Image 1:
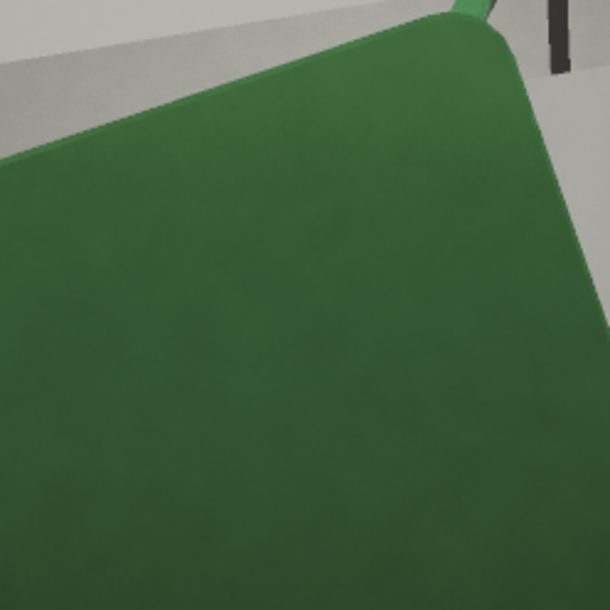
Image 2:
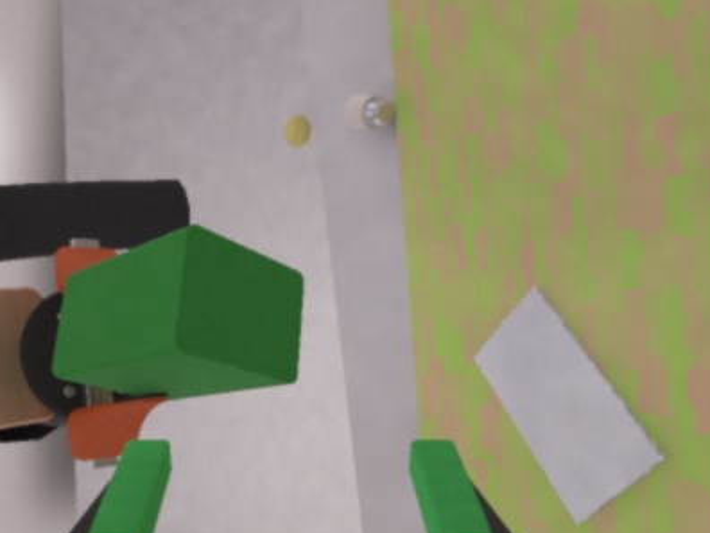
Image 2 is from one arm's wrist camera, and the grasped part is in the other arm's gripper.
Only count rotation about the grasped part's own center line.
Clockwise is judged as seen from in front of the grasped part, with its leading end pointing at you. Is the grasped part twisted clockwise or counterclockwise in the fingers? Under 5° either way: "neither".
Clockwise

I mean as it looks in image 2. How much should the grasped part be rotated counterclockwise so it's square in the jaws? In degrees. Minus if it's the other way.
15
